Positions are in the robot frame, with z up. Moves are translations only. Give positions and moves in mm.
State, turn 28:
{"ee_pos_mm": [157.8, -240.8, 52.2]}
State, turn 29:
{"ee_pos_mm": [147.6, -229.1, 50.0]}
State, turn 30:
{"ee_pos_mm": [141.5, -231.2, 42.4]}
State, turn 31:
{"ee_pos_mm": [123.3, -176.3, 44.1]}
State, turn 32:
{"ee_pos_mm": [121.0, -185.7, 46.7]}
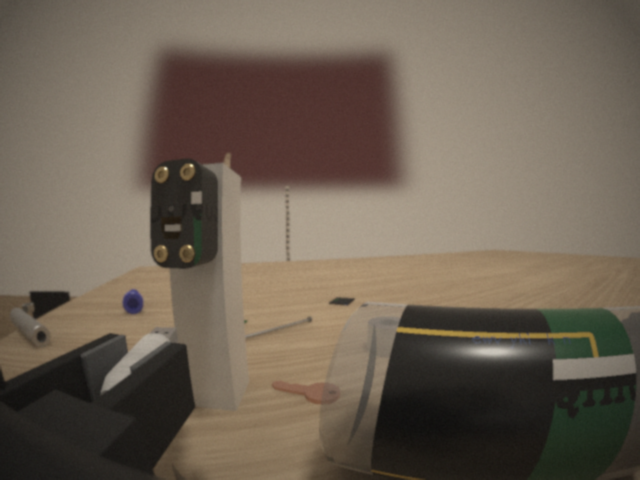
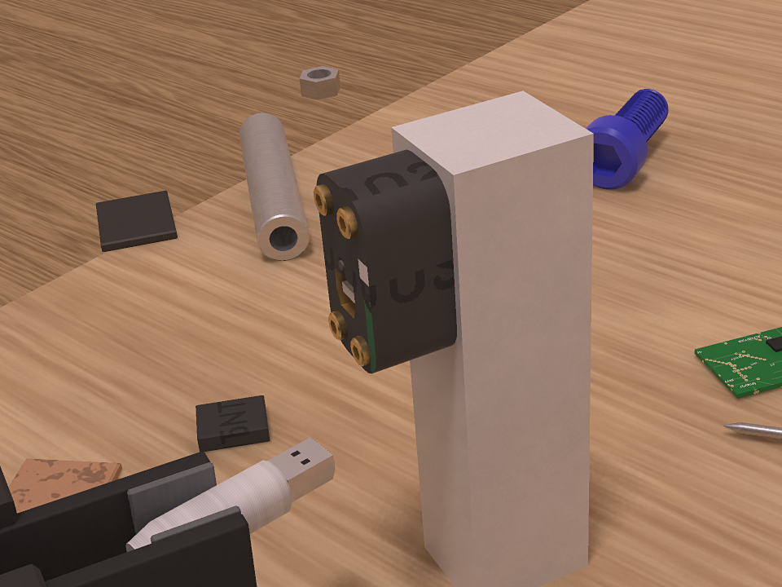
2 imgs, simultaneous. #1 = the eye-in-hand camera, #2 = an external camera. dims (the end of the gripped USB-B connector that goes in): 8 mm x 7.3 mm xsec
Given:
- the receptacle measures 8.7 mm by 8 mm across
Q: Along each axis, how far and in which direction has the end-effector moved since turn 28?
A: [-36.8, 55.1, -5.5]
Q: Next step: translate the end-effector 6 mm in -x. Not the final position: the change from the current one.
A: [-6.0, 0.0, 0.0]
